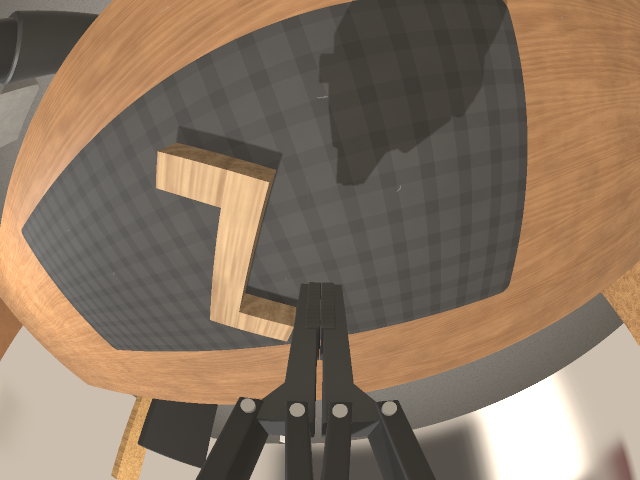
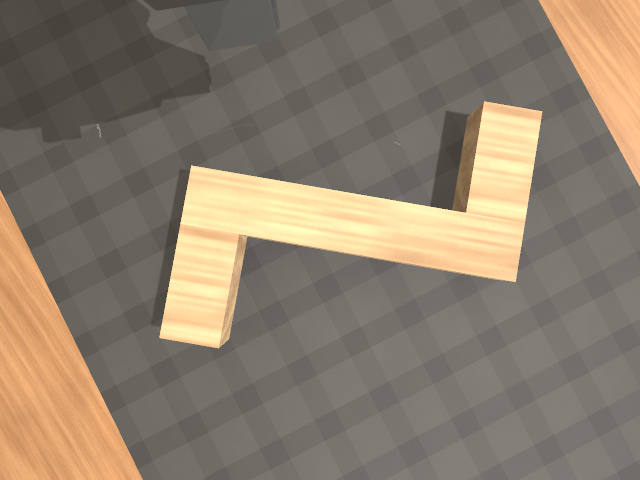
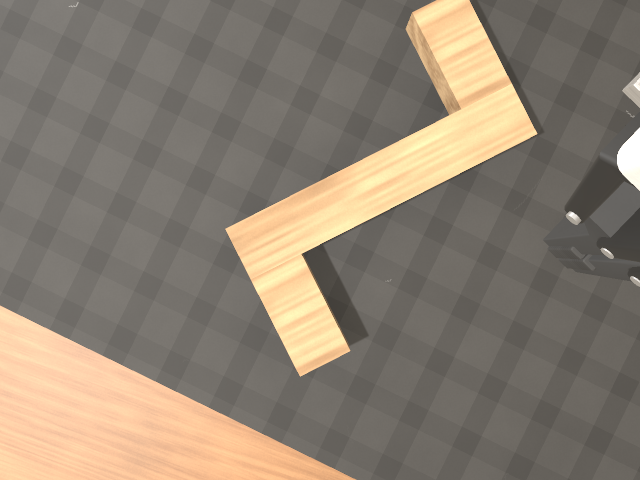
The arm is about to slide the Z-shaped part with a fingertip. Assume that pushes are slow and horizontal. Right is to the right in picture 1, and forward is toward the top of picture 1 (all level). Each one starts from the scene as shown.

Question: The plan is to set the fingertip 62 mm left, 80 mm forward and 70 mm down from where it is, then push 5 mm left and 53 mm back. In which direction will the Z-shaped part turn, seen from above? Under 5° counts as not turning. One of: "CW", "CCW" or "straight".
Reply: straight

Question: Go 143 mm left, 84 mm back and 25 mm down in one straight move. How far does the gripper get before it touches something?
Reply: All the way

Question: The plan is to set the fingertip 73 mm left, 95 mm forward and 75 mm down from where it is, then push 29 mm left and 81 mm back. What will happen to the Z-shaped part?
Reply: It slides, and turns counterclockwise by about 15° (seen from above).

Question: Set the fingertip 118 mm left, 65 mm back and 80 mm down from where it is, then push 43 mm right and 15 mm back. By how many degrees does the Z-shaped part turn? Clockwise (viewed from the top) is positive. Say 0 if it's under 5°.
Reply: -20

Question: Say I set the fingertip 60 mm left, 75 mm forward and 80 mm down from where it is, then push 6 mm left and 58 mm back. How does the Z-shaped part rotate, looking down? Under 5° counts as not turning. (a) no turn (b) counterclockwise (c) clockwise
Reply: a

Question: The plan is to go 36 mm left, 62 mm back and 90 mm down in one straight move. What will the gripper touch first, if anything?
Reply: The table

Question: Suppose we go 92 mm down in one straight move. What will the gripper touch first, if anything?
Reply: The table

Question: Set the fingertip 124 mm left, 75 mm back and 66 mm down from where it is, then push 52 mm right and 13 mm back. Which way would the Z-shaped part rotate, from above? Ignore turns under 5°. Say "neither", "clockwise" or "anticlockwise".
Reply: anticlockwise

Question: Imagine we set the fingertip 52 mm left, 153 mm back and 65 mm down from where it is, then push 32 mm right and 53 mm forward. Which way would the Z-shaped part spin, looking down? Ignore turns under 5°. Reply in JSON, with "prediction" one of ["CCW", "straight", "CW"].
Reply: {"prediction": "CCW"}

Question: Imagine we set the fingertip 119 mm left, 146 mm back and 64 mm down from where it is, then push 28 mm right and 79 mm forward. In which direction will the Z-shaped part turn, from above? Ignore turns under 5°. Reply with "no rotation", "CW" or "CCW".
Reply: no rotation

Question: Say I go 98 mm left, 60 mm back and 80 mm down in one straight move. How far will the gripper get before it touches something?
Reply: About 106 mm
